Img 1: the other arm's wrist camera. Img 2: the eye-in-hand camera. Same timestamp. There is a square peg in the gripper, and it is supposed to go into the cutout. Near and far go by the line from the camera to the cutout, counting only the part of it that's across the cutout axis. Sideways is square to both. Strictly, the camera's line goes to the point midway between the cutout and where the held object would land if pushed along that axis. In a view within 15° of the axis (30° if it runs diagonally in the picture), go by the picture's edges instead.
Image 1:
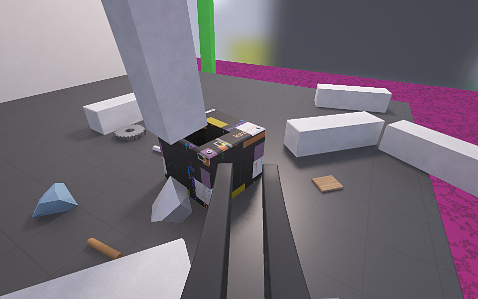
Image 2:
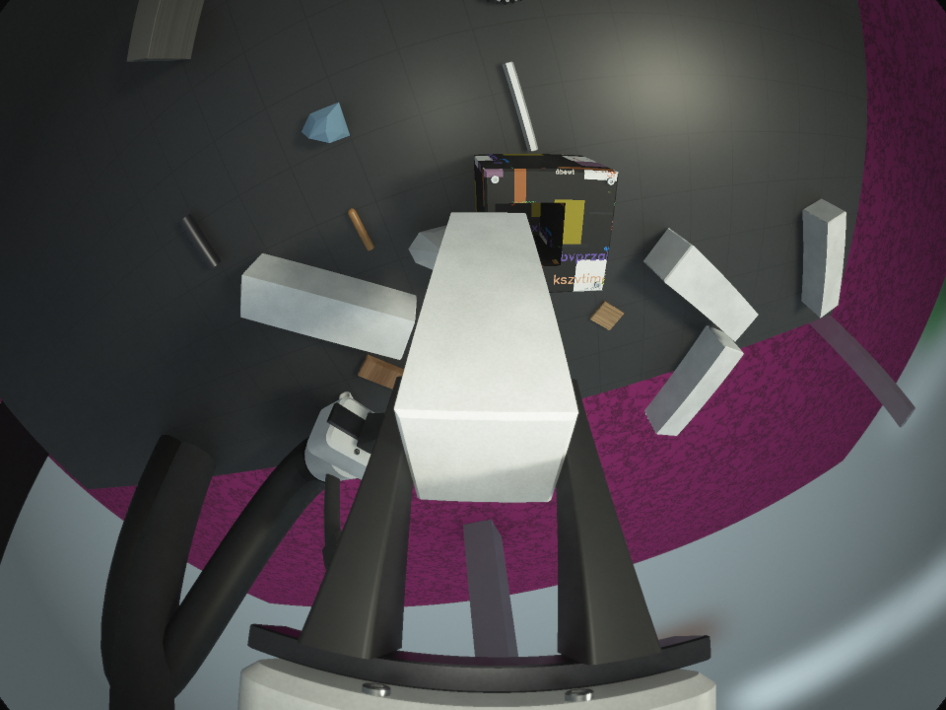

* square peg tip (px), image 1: (177, 128)
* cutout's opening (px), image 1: (201, 132)
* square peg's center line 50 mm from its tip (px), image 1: (162, 71)
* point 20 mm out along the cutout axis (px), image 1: (200, 113)
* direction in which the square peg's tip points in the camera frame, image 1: [0.07, 0.81, 0.59]
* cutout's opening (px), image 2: (530, 236)
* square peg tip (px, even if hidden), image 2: (488, 245)
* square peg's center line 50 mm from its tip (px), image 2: (487, 290)
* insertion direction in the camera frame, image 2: [-0.09, -0.63, 0.77]
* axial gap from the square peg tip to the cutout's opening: 13 mm
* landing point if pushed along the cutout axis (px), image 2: (485, 237)
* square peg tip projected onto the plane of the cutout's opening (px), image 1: (179, 141)

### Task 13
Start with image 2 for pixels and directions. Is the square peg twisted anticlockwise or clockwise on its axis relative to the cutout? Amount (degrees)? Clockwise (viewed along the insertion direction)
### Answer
clockwise, 1 degree

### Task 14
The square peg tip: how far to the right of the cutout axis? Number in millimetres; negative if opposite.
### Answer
-23

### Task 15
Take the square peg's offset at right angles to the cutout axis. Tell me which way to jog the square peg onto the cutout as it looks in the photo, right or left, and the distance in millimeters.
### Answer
Right, 23 millimeters

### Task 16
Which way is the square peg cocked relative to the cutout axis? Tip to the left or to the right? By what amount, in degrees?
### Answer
right, 7 degrees
